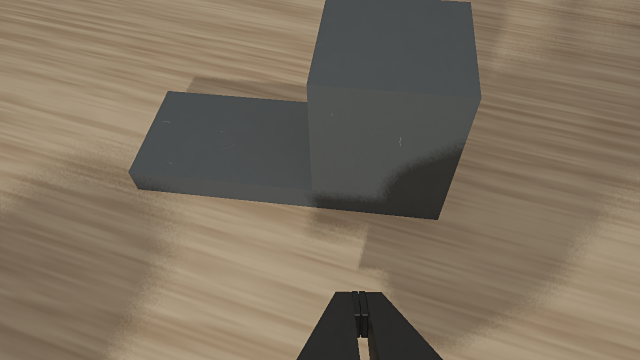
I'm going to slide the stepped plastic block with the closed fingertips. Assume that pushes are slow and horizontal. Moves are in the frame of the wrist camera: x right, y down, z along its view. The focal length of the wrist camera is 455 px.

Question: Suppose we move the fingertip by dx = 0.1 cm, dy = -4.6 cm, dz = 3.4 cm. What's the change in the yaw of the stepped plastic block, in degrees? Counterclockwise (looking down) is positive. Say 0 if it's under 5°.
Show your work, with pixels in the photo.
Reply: The push goes from [358, 301] to [353, 174].
In the photo, it goes mostly up.
The center of mass is at [349, 120]. Projected to the push's height, it's at [348, 141].
The push's line passes through the center of mass.
Pushing up, through the center of mass, slides it with almost no turn.
Answer: 0

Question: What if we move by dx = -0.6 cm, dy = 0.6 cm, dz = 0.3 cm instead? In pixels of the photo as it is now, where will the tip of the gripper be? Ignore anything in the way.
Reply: [341, 315]
